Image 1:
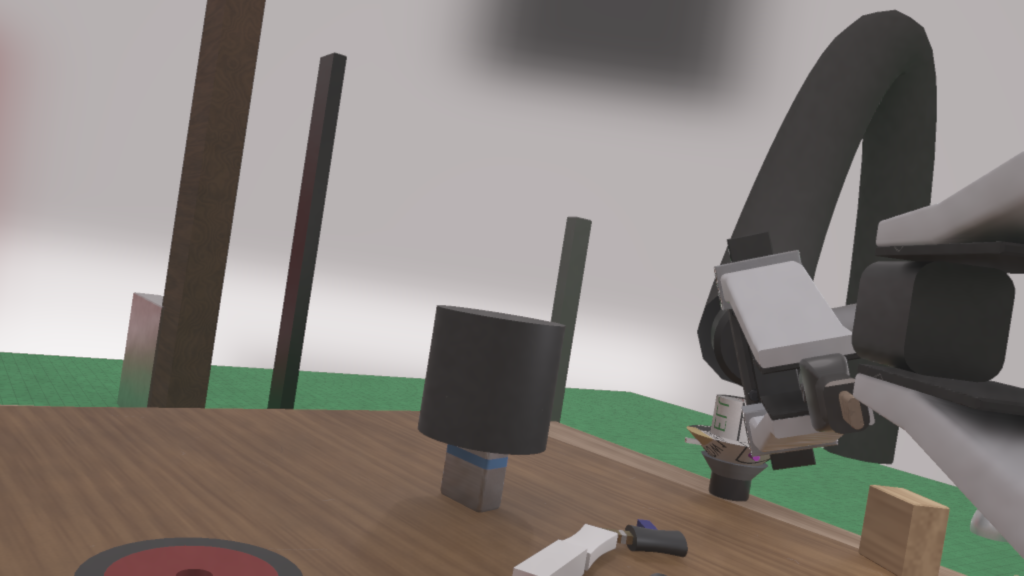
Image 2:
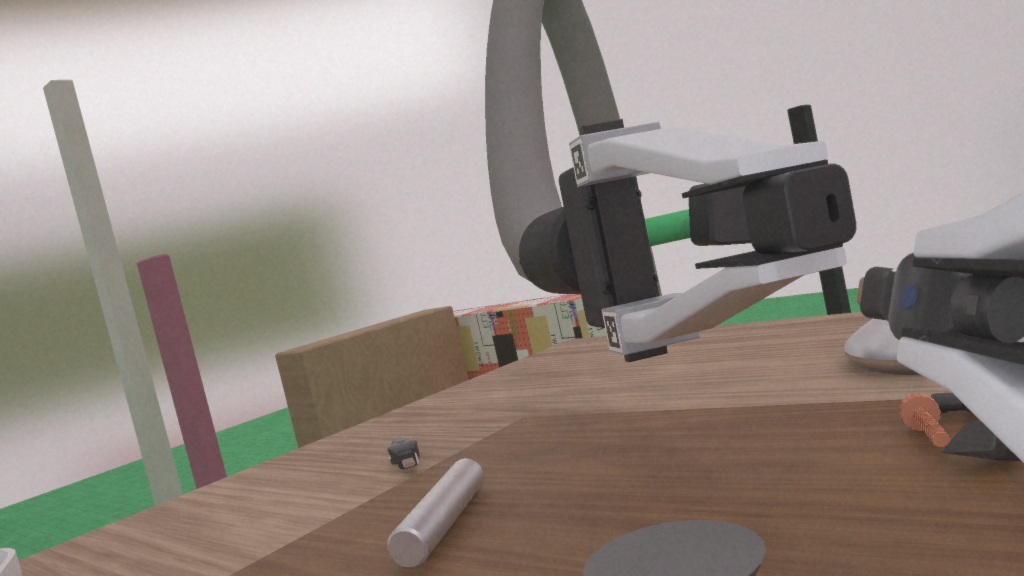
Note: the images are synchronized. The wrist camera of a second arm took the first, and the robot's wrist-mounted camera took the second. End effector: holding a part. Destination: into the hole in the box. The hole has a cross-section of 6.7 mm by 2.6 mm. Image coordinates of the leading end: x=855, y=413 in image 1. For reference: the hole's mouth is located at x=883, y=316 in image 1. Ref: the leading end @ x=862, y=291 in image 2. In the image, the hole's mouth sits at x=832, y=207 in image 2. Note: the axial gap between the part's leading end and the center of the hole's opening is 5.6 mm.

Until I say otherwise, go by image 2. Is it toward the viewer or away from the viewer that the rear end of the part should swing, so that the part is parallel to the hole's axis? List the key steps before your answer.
If it were straight, the part would be seen about 35° from end-on
It's seen about 22° from end-on
Its rear end leans 35 - 22 = 13° toward the viewer, so its leading end points away from the viewer
So: Away
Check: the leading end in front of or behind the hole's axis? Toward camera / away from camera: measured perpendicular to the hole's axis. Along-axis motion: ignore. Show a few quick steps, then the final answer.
Leading end at x=862, y=291, hole at x=832, y=207
Gap along the axis ≈ 5.6 mm
Pushed straight in, it lands at x=847, y=290
Its miss has a component of 8.9 px away from the viewer
Scale that way ≈ 3.91 px/mm
Offset = 8.9 / 3.91 = 2.3 mm
So: Behind
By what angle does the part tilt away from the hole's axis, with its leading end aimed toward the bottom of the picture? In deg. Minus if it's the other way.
-2
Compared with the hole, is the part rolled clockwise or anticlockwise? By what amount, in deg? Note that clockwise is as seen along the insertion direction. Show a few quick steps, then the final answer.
Across its leading end, its midline runs from x=860, y=304 to x=864, y=277
Matched to the hole, that would run from x=865, y=304 to x=860, y=277
So it's rolled about 19° clockwise
So: Clockwise, 19°
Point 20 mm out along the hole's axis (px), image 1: x=838, y=310
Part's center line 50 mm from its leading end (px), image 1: x=817, y=383
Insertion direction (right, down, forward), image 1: [0.01, 0.05, -1.00]
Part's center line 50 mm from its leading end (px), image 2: x=988, y=307
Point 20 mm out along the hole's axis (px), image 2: x=890, y=198
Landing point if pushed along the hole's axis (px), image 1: x=868, y=419
